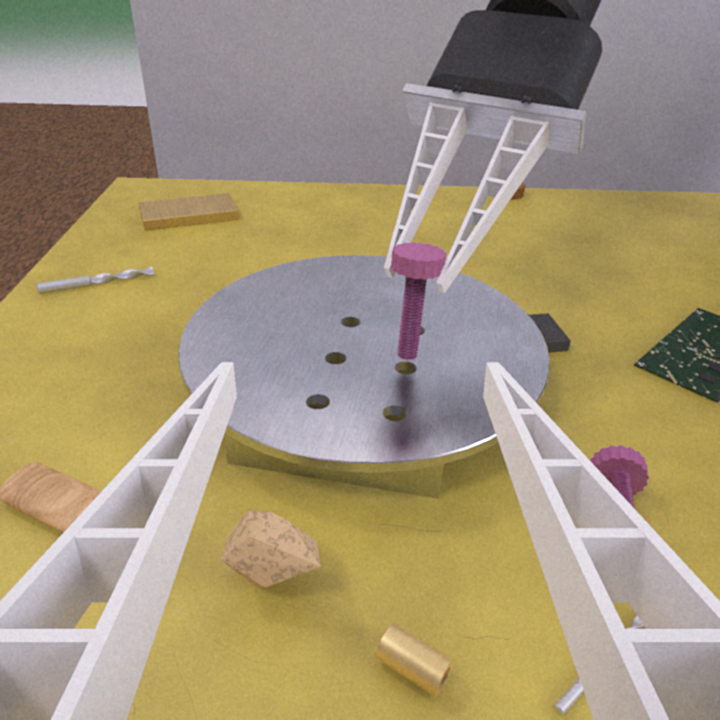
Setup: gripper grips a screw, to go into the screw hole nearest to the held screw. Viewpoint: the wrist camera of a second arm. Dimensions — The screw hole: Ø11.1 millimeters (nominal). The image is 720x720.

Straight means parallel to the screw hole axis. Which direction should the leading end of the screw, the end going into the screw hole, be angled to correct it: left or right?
right
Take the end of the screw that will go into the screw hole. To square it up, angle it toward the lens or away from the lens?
Away from the lens
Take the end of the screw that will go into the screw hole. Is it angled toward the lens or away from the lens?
Toward the lens
